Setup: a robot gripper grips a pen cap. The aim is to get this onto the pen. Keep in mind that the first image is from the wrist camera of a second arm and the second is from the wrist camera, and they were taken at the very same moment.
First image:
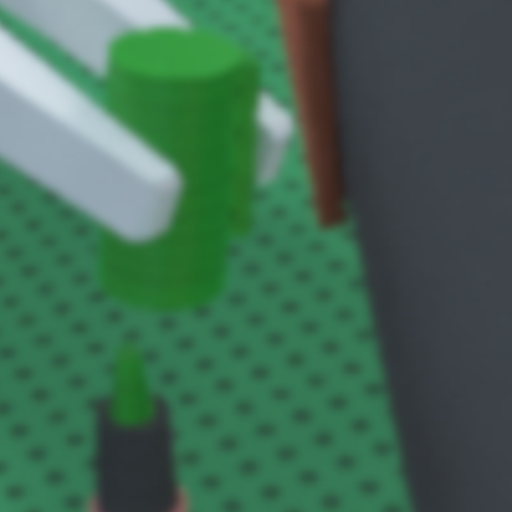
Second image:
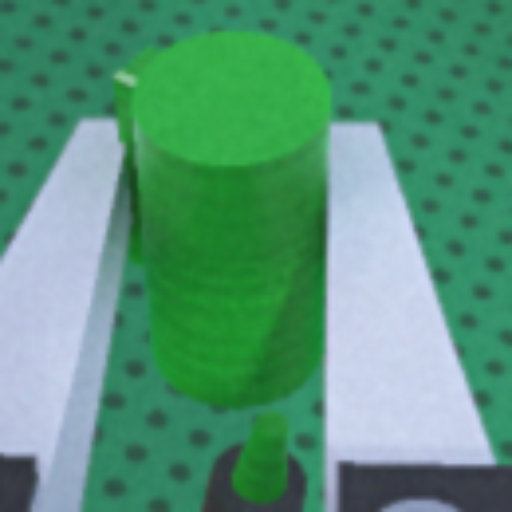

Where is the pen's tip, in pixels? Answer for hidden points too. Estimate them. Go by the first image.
(128, 351)
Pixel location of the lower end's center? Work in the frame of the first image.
(161, 281)
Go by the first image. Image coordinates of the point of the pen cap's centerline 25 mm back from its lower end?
(172, 80)
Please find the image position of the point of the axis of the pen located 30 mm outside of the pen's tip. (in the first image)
(113, 126)
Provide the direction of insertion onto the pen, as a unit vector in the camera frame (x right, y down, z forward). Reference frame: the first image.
[0.04, 0.90, 0.43]
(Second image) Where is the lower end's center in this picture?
(237, 342)
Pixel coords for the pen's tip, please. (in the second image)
(272, 424)
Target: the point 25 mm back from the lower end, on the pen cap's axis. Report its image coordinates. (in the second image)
(232, 129)
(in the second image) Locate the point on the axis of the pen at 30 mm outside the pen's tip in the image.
(327, 187)
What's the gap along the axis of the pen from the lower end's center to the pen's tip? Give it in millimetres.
8.2 mm
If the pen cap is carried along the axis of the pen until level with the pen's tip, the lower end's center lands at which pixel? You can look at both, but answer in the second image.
(226, 401)
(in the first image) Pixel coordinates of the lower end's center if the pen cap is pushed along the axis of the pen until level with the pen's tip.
(165, 340)
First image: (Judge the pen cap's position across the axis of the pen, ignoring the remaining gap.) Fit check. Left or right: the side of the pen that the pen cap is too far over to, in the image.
Right
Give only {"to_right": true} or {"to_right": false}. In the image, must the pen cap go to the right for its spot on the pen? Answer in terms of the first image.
{"to_right": false}
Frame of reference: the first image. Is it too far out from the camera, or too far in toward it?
Too far out from the camera, 1.7 mm.
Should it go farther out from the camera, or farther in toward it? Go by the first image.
Farther in toward the camera, 1.7 mm.
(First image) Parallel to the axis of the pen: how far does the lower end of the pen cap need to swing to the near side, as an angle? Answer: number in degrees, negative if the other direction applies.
-6
